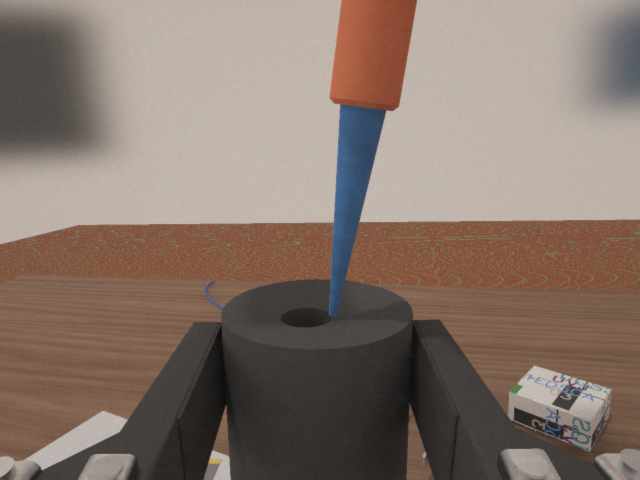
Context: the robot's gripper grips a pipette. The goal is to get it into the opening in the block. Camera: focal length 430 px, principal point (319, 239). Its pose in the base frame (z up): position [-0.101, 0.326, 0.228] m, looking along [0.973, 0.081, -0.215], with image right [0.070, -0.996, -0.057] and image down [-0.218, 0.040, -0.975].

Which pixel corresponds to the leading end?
(332, 314)

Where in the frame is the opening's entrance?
(306, 317)

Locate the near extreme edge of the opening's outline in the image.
(305, 327)

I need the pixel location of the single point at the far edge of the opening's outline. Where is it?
(307, 307)

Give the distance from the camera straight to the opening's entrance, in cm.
10.2 cm

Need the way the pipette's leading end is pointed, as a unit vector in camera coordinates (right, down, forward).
[-0.12, 0.95, 0.30]

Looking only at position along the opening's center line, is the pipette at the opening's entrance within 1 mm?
Yes

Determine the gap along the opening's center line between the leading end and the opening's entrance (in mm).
0.9 mm

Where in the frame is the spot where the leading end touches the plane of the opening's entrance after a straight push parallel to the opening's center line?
(332, 318)

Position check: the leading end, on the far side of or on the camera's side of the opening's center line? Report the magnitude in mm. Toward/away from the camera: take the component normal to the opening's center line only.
Camera's side, 0.7 mm

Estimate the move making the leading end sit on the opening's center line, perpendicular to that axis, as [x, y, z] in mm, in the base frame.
[0.3, 6.2, 0.3]

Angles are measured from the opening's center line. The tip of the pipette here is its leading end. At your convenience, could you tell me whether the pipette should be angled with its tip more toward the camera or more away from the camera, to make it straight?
Toward

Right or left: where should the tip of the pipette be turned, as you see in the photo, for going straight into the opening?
right

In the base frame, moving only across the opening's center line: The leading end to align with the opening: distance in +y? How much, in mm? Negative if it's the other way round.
+6.2
